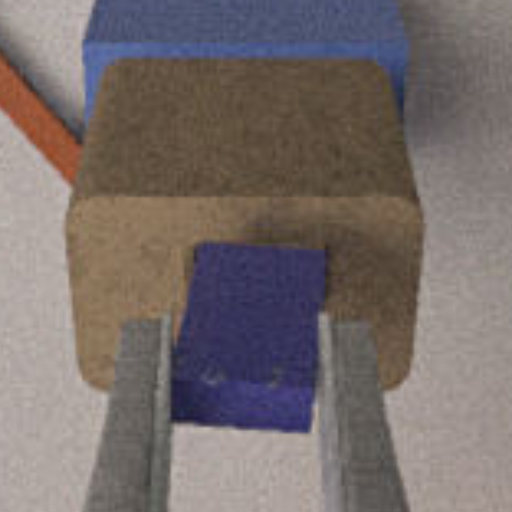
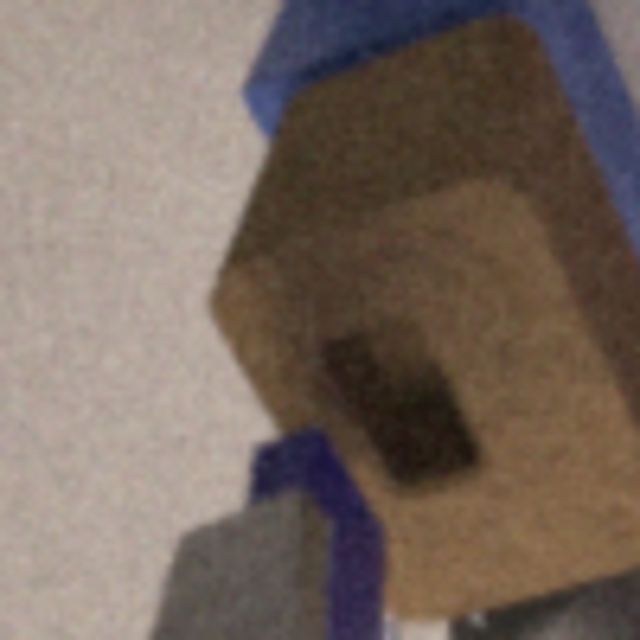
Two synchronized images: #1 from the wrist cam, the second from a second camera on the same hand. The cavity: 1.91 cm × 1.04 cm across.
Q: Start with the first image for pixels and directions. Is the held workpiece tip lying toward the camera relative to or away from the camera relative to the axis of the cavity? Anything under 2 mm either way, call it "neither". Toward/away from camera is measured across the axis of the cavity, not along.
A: toward
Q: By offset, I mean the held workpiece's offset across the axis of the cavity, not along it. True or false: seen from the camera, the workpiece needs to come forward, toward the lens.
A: False
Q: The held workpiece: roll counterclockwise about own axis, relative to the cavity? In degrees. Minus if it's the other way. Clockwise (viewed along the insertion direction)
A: 0
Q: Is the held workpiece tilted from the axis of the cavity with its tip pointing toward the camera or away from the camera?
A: toward
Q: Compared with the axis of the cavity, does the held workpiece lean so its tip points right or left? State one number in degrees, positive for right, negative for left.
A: 6
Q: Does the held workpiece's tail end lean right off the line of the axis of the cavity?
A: no
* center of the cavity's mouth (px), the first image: (263, 279)
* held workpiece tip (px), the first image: (262, 267)
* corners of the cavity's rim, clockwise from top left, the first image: (192, 247), (335, 246), (332, 309), (194, 309)
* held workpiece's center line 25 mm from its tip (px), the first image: (240, 404)
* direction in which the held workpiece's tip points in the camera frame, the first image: [0.11, -0.48, 0.87]
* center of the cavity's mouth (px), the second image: (402, 412)
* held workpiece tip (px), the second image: (321, 490)
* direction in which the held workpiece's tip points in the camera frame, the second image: [0.03, -0.53, 0.85]
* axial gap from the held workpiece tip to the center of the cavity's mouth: 8.7 mm
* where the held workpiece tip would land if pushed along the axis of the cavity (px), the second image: (333, 436)
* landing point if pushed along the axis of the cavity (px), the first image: (262, 230)
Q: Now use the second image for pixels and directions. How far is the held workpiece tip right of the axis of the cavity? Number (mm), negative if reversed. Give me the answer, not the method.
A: -6.4
